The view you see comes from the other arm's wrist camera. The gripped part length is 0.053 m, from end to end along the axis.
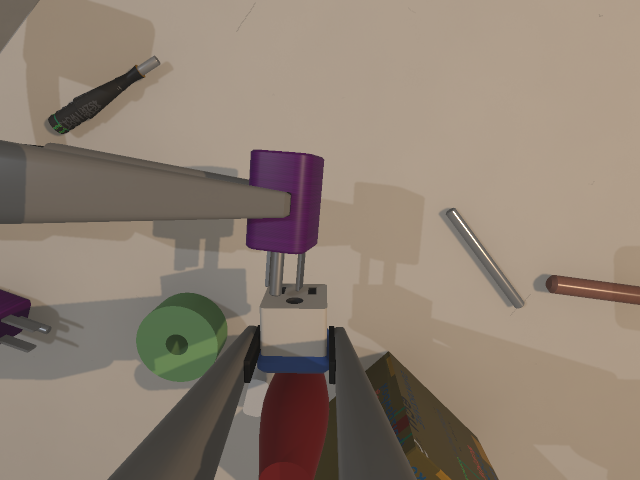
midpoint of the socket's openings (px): (295, 295)
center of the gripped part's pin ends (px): (280, 290)
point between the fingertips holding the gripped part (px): (294, 201)
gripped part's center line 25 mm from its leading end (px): (284, 227)
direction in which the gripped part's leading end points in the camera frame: [-0.08, 0.98, 0.16]
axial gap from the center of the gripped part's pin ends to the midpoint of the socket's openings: 1.9 mm
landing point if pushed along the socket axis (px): (280, 295)

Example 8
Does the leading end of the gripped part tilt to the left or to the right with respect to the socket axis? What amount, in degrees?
4.6 degrees left

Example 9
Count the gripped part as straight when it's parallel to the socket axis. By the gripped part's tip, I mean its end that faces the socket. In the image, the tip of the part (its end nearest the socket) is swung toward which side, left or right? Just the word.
left

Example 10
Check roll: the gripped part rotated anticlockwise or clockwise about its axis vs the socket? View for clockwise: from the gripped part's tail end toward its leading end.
clockwise

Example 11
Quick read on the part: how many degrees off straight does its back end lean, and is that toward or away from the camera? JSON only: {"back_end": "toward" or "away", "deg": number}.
{"back_end": "away", "deg": 3.3}

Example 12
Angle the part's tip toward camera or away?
away

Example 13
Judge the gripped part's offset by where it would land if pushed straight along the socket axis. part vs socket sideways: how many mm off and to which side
6.1 mm, left
